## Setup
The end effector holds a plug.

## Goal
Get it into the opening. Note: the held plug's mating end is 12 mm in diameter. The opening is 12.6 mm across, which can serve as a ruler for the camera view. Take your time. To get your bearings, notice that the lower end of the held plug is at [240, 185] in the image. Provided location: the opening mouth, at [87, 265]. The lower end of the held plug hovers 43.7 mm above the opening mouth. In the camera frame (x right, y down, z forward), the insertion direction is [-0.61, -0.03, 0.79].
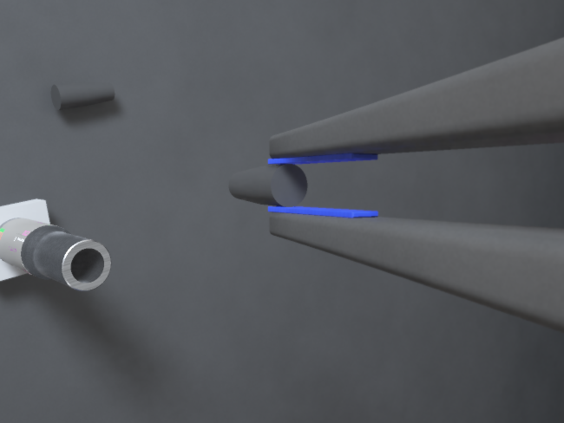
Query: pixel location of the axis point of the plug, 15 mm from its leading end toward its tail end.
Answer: [263, 185]
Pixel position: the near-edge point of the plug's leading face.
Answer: [228, 182]
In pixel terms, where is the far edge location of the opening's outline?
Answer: [103, 267]
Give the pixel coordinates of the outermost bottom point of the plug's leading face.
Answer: [238, 198]
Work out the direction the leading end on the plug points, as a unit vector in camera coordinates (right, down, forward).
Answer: [-0.48, 0.00, 0.87]
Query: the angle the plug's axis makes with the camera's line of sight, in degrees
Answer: 28
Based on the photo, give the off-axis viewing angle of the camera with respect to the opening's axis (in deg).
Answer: 24
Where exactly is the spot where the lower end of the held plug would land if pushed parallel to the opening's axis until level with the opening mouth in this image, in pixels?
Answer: [173, 182]
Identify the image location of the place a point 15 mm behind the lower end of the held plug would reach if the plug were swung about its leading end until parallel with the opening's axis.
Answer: [269, 186]
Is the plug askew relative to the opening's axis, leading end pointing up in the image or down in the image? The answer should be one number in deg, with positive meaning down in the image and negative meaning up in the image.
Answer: 0
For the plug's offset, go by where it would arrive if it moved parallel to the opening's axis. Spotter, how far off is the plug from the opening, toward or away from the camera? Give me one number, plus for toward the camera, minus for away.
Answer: -28 mm
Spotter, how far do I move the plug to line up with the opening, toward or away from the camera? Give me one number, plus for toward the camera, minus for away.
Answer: +28 mm
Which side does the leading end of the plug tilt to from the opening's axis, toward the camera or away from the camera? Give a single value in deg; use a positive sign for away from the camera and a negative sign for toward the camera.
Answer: 9
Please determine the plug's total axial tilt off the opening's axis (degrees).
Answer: 9
